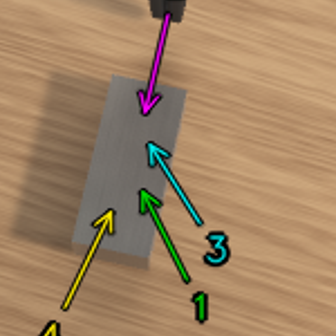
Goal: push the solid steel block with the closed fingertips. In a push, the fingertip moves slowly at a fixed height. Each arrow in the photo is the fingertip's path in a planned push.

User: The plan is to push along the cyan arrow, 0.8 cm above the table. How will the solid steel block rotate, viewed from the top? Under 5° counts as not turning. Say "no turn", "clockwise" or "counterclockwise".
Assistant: counterclockwise

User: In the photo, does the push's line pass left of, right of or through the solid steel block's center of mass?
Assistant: Right of it

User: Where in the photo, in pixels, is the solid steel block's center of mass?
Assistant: (130, 172)

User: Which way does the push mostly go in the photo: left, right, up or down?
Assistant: up

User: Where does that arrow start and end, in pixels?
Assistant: From (199, 223) to (150, 145)
